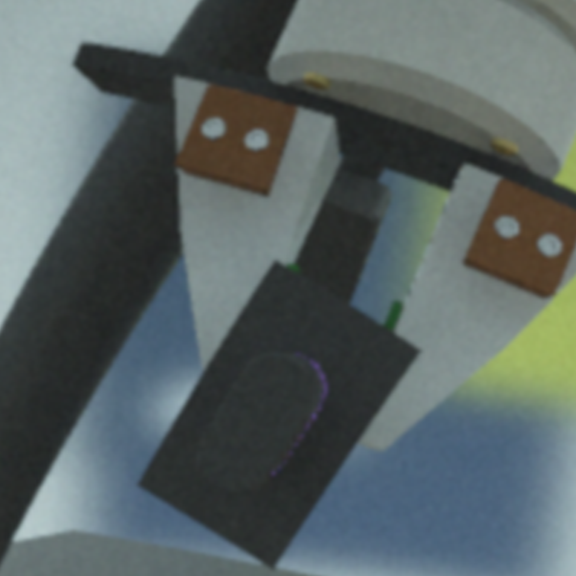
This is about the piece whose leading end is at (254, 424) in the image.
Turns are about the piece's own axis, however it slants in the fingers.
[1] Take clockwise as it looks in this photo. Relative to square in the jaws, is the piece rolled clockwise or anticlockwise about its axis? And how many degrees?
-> clockwise, 12.9°

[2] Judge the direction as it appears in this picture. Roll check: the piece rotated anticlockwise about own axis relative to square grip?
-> no

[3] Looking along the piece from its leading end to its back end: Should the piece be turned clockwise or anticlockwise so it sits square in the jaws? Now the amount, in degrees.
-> anticlockwise, 12.9°

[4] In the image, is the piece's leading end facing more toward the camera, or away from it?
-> toward

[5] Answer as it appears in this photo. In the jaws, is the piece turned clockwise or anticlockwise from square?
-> clockwise
